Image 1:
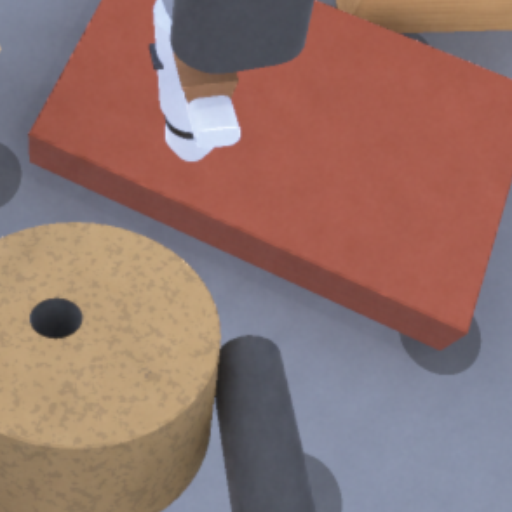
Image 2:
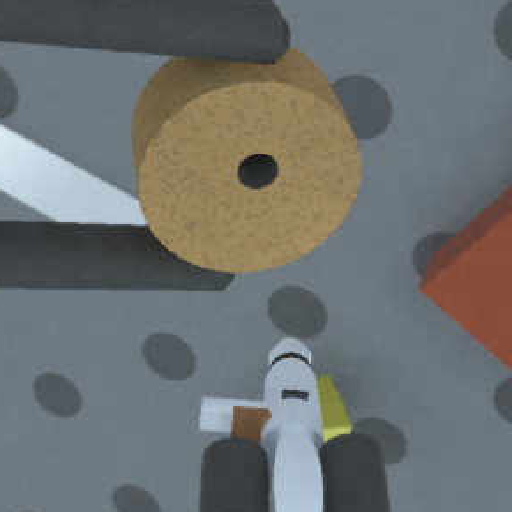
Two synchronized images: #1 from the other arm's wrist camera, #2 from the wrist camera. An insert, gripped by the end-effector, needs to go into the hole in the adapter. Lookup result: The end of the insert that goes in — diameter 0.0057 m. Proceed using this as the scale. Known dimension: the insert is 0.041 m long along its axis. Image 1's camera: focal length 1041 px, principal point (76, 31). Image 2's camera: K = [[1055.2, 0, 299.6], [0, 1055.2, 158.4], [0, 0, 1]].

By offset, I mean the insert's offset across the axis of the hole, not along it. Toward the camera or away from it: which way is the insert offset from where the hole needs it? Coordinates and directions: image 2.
Away
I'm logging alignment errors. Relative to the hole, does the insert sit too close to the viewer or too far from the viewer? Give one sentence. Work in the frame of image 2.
It sits too far from the viewer.
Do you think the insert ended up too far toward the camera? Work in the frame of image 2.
No
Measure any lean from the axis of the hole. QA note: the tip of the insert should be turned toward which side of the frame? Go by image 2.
Left
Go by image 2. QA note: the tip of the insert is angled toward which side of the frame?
Right
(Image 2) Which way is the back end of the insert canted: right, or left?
It's canted left.
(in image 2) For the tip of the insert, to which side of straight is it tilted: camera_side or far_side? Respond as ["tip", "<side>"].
["tip", "far_side"]
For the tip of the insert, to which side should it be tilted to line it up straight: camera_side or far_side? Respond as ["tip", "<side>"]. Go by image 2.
["tip", "camera_side"]
